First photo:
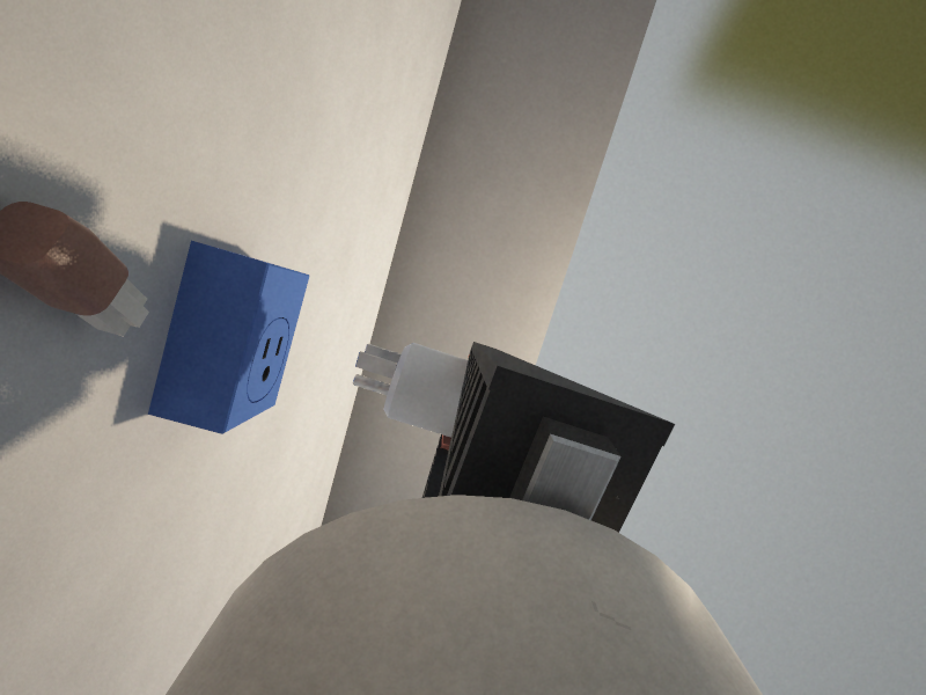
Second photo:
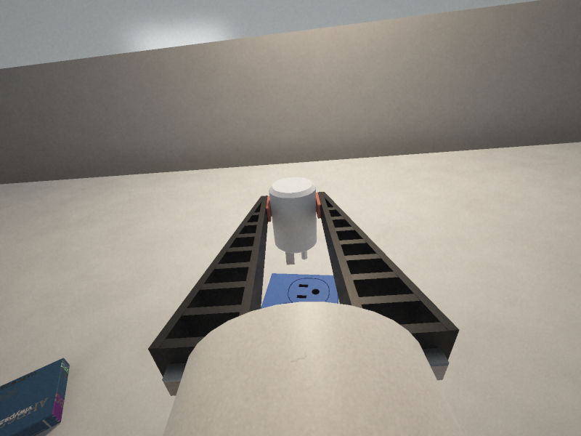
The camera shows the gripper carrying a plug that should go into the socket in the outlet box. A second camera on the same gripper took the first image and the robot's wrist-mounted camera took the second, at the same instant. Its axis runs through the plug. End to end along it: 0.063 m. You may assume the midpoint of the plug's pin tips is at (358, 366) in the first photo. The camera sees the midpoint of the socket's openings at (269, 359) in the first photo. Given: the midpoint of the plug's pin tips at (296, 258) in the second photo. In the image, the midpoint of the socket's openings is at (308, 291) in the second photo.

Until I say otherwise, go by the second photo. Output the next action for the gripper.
Roll the plug 10° clockwise, as seen from its back end. Move the plug 6.8 mm right and 2.0 mm towards the camera. Then guide it straight in.
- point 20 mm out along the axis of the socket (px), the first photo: (318, 373)
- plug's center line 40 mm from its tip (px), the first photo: (451, 396)
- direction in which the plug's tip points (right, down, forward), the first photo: [-0.95, -0.31, -0.07]
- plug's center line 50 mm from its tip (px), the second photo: (293, 201)
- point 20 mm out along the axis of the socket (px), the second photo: (307, 273)
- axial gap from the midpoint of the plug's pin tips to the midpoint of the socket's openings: 34.0 mm
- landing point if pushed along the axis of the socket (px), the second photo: (300, 290)
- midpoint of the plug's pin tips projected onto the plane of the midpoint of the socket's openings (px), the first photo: (274, 342)
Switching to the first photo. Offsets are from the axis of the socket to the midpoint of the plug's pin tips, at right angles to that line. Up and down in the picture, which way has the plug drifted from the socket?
Up
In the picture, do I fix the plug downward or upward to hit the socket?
Fix it downward in the picture.
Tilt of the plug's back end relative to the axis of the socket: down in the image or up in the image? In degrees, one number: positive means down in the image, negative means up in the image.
2
